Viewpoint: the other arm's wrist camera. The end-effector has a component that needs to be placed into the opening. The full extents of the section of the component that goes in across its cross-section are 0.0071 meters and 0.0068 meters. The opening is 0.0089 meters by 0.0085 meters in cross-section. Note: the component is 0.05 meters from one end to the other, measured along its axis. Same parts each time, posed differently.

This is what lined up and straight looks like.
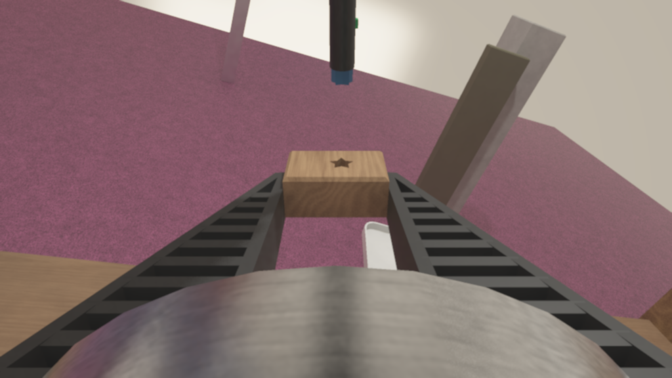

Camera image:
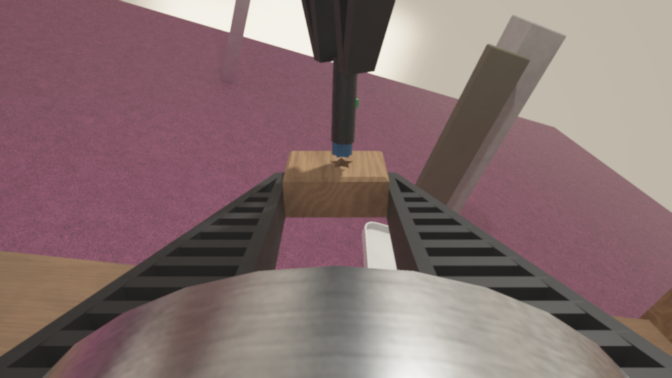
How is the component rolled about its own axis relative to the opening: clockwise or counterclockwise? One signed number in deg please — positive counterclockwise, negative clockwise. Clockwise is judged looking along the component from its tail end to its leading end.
3
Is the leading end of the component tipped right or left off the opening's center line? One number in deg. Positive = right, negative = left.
-2
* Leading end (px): (342, 155)

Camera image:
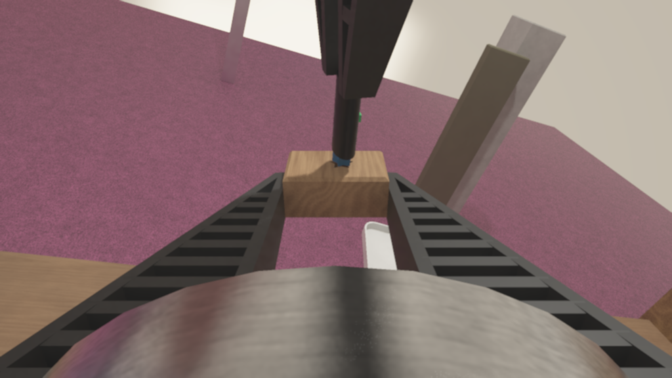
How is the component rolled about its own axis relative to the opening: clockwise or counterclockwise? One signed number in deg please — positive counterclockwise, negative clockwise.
11
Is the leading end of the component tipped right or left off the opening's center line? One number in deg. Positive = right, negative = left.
-4
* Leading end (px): (342, 162)
